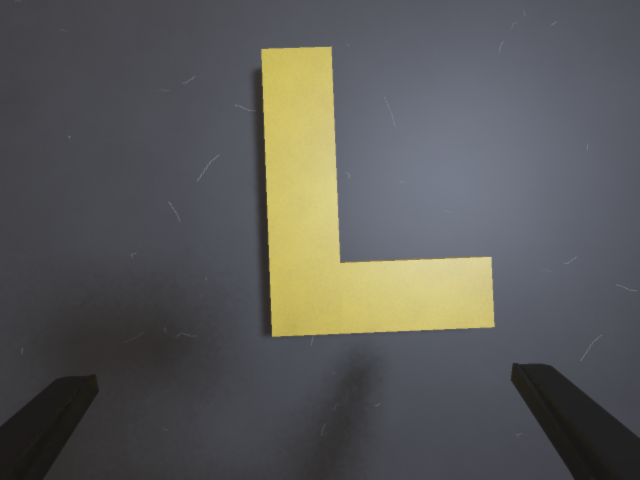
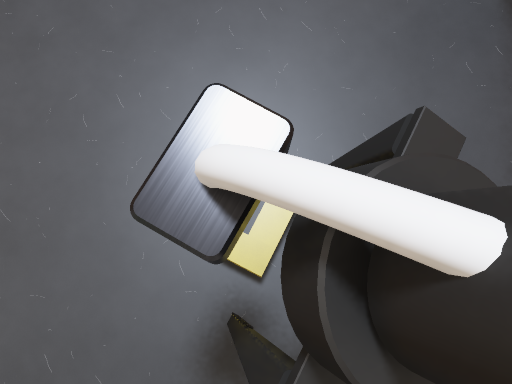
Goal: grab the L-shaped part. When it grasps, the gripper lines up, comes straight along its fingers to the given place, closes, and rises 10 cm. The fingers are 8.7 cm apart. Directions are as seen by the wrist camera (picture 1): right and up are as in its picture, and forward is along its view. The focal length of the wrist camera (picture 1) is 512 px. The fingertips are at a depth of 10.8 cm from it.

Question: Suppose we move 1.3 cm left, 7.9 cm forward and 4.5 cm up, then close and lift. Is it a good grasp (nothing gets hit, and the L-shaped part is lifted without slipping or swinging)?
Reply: Yes
